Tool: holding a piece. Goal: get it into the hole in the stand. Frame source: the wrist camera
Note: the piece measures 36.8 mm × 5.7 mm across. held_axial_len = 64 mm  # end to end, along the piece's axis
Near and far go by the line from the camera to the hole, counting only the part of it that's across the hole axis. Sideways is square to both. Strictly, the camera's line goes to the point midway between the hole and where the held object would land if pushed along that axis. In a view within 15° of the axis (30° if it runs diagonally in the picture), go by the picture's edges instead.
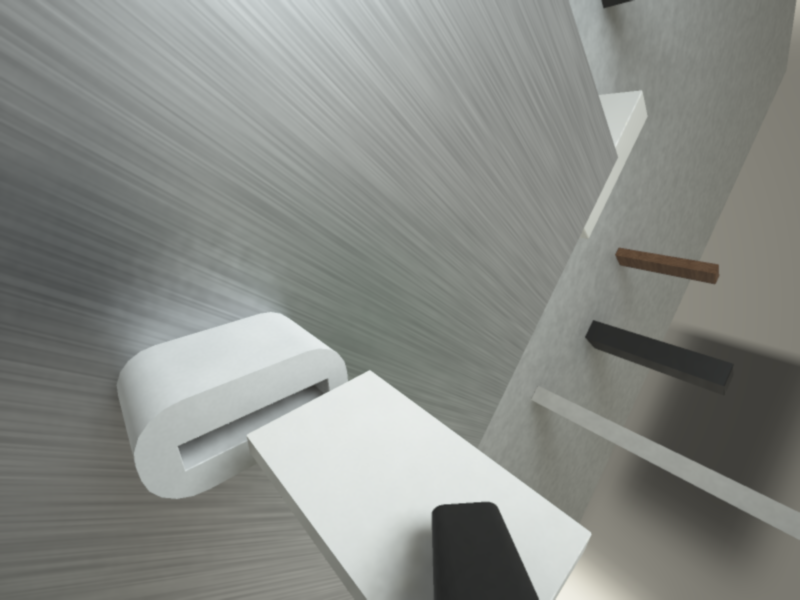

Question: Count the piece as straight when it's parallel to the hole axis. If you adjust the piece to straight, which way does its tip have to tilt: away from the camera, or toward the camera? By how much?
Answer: Away from the camera, 6 degrees

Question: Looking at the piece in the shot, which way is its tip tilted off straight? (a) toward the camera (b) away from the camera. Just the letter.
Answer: a

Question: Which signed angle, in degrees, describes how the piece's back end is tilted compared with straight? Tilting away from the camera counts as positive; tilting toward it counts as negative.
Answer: +6°

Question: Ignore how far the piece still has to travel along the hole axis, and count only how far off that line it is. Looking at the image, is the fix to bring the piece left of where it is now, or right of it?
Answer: The fix is to bring it left.

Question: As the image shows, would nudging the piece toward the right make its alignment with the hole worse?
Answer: Yes
